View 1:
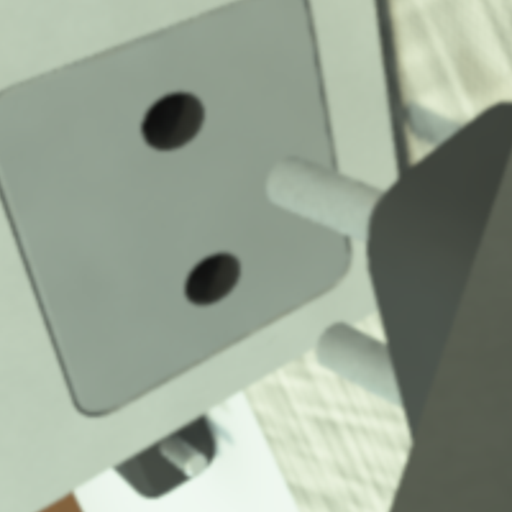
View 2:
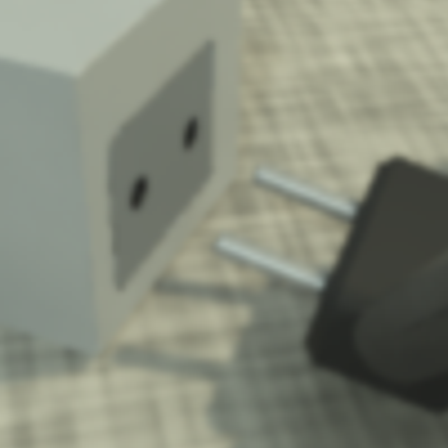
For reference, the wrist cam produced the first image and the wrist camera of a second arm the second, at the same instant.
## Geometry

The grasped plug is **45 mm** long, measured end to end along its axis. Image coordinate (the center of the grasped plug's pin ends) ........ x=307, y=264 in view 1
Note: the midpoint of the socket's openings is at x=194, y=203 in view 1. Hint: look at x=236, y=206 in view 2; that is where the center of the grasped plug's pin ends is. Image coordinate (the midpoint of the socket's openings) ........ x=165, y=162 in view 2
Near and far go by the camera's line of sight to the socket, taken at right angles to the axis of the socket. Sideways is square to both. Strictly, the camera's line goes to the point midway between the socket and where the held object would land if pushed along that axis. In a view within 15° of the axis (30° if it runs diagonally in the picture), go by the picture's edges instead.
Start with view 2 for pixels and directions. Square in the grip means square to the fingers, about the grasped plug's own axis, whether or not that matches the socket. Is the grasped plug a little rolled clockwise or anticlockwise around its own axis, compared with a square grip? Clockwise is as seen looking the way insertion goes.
Anticlockwise
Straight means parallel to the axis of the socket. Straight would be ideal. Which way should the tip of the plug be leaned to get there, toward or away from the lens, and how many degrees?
Away from the lens, 12°
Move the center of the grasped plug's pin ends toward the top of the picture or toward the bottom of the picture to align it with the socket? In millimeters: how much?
3.9 mm up
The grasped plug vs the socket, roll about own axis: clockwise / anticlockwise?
Anticlockwise
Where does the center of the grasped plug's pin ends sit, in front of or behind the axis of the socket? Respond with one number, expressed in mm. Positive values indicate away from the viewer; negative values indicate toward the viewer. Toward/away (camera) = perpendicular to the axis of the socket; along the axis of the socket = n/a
1.6
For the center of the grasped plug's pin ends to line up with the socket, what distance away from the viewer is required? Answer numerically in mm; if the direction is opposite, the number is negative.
-1.6
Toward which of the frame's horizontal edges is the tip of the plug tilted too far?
Toward the top edge
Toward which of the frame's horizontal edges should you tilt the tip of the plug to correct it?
Toward the bottom edge
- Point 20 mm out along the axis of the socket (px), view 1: x=302, y=315
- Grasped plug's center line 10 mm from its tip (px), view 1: x=387, y=301
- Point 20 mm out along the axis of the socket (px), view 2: x=277, y=191
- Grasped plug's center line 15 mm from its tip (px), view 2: x=321, y=240
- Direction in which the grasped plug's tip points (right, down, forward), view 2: [-0.93, -0.38, 0.00]
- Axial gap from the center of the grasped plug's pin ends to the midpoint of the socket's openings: 13.5 mm
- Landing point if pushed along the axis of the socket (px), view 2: x=163, y=186
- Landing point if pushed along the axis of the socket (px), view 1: x=235, y=194
